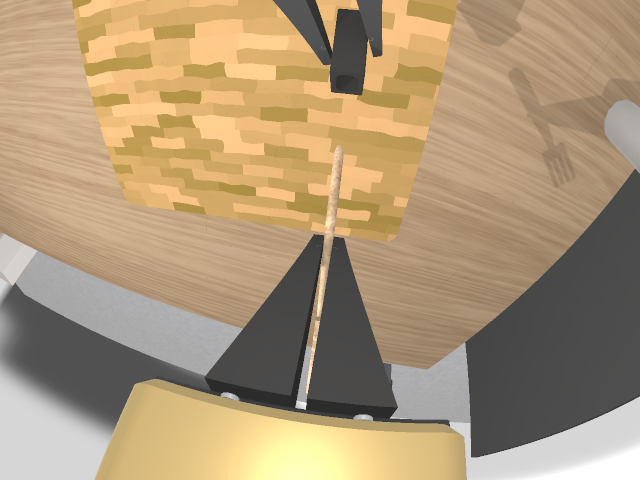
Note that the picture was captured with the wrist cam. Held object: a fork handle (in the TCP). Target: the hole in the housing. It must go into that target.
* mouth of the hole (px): (346, 83)
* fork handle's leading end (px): (339, 147)
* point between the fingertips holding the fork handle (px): (328, 240)
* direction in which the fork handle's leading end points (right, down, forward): [0.12, -0.99, -0.02]
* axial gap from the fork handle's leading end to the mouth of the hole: 31.4 mm
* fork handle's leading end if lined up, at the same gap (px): (340, 143)
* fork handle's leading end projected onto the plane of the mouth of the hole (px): (346, 89)
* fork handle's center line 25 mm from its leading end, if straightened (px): (333, 198)

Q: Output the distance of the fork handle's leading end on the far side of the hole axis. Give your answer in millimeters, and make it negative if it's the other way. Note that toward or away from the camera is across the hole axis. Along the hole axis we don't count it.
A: 6.6

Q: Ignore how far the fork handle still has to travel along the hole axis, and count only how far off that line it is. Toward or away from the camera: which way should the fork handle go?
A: Toward the camera
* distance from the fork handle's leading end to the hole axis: 6.6 mm
